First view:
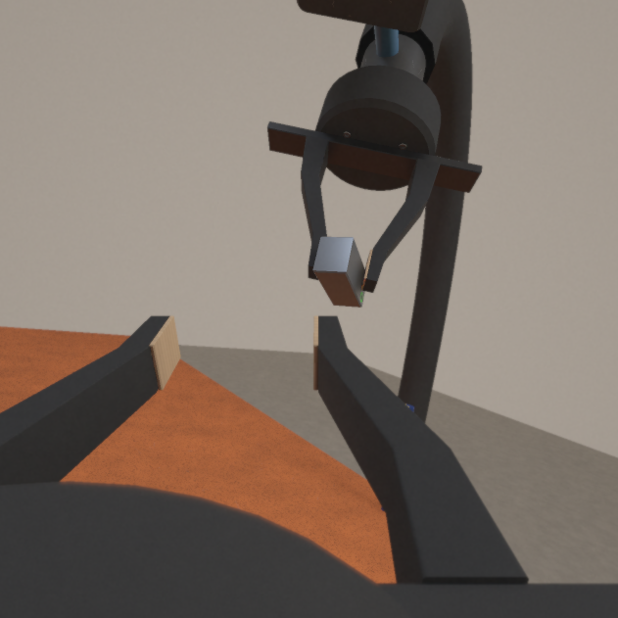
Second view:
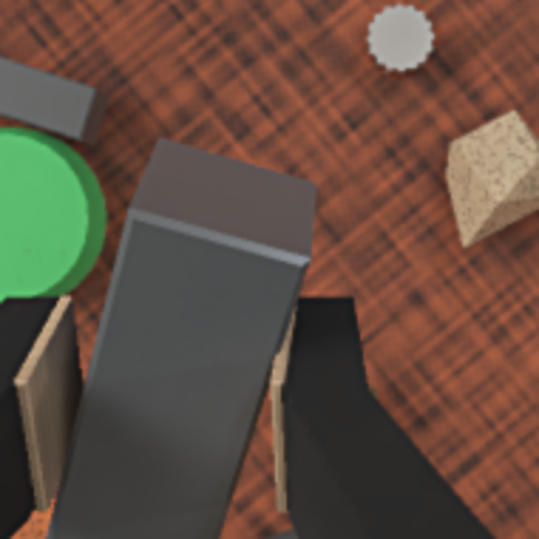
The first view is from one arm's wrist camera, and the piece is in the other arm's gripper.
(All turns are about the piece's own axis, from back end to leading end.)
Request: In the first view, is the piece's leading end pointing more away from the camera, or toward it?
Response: Toward

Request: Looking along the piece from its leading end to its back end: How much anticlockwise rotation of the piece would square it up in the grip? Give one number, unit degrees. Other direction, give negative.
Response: -18
